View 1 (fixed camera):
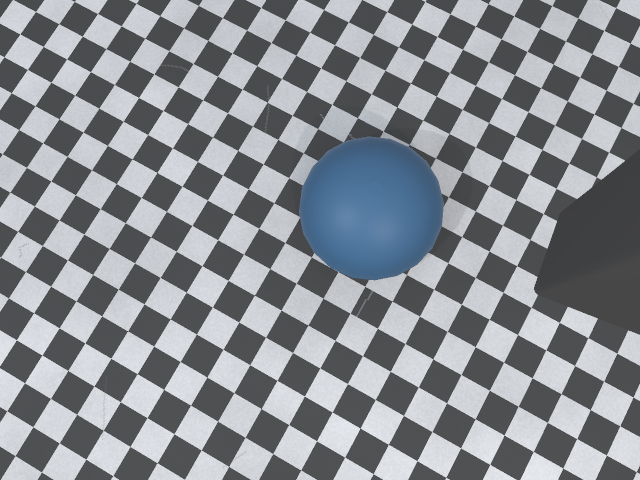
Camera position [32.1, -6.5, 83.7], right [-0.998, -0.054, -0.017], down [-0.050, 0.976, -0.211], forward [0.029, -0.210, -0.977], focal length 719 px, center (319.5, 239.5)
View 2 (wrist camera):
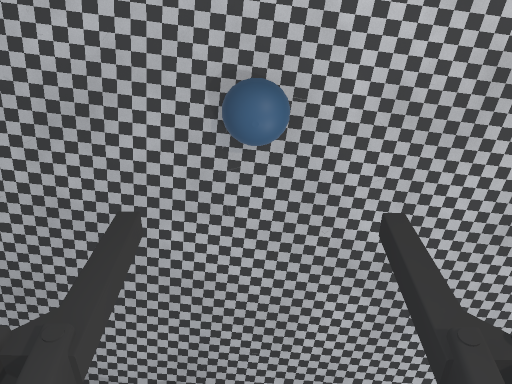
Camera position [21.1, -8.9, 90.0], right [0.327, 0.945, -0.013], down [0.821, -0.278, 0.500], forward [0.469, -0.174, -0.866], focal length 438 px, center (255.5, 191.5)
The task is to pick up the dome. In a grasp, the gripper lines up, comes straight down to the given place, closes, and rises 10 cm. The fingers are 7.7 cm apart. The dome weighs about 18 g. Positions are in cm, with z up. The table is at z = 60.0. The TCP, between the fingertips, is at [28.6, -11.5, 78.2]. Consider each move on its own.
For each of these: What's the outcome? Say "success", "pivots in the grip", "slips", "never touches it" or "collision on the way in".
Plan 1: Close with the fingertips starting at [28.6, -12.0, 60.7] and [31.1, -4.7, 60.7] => collision on the way in
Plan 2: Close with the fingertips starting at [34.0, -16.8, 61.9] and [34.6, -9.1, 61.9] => never touches it
